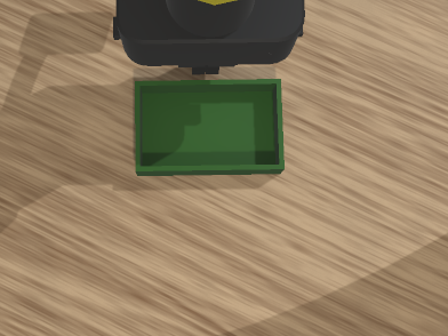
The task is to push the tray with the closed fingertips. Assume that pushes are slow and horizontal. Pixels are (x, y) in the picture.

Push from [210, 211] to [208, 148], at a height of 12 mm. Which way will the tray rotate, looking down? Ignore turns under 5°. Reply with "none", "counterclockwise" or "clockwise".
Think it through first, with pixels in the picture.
In the picture, it goes mostly up.
The center of mass is at [208, 129].
The push's line passes through the center of mass.
Pushing up, through the center of mass, slides it with almost no turn.
Answer: none
